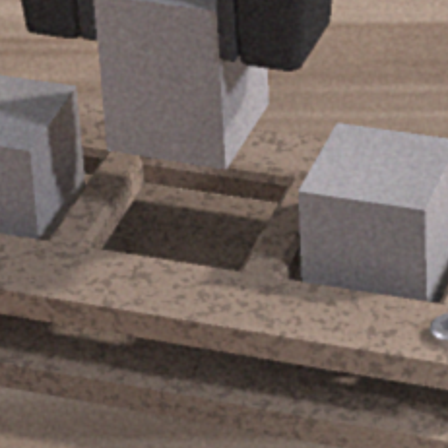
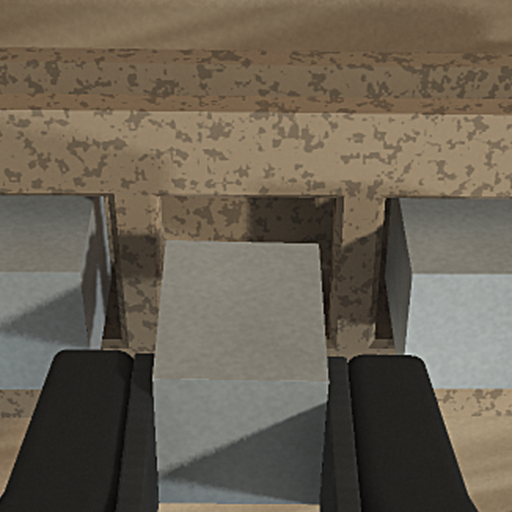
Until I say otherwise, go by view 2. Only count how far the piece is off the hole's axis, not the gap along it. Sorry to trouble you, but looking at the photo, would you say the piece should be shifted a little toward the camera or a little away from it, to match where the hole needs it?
away
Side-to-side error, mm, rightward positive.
-0.7 mm
